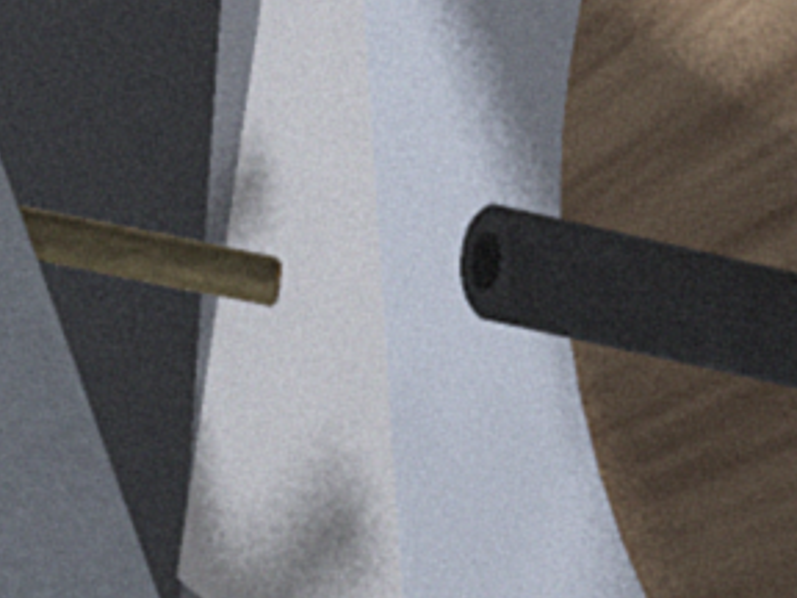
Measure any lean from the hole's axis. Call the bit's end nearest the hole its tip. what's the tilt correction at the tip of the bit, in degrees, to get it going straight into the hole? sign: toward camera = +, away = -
-17°

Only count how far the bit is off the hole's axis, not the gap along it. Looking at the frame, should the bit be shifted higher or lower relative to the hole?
Higher

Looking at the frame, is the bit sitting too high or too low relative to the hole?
Too low

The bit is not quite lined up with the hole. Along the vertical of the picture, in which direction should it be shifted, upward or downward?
Upward

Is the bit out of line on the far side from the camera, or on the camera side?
On the camera side, 13.6 mm.
